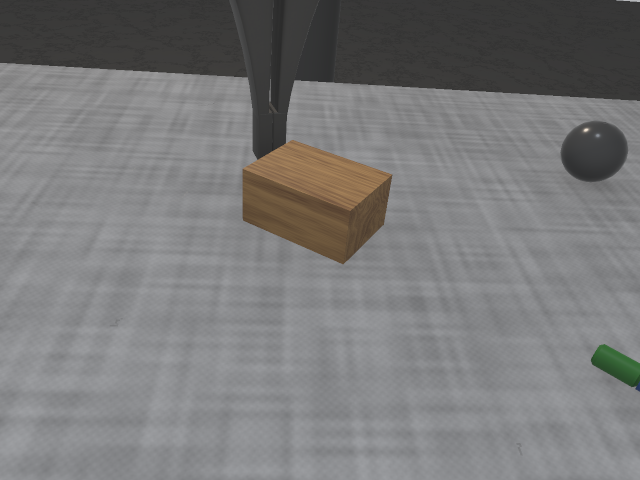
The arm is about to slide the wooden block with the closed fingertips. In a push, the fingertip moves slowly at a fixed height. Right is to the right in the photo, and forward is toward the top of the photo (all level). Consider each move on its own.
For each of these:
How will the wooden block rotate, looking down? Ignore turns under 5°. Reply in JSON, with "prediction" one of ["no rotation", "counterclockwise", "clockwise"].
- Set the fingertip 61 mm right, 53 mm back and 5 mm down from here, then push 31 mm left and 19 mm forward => {"prediction": "counterclockwise"}
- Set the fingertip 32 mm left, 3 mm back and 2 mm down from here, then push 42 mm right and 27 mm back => {"prediction": "no rotation"}
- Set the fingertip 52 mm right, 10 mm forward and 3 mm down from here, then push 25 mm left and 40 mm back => {"prediction": "no rotation"}
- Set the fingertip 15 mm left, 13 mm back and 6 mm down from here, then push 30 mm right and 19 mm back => {"prediction": "no rotation"}
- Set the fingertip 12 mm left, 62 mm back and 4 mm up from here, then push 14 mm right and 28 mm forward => {"prediction": "clockwise"}
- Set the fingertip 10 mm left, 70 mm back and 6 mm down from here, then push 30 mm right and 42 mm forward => {"prediction": "clockwise"}
